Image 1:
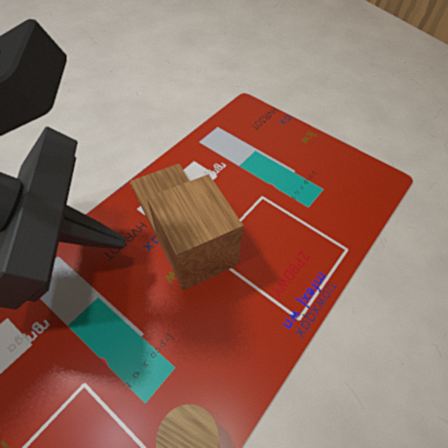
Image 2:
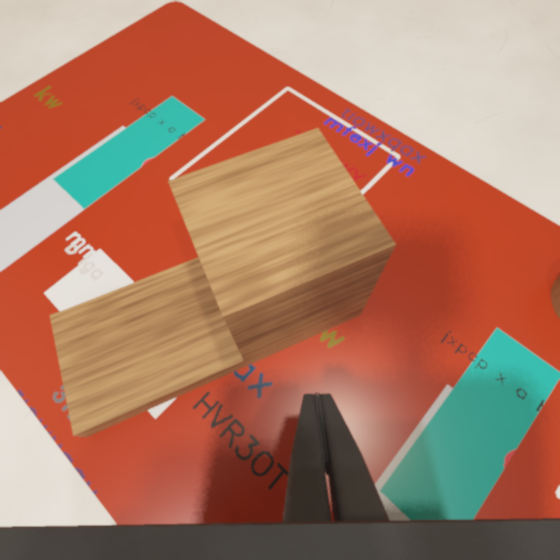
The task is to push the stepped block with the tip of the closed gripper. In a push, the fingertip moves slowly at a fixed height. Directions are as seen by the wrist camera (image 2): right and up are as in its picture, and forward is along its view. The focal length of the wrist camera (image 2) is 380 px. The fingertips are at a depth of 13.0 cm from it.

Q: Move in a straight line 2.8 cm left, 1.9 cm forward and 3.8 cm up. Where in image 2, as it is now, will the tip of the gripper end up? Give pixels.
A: (240, 285)

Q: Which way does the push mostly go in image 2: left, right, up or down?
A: up

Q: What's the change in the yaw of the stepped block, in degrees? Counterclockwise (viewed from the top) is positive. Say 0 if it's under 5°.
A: -16
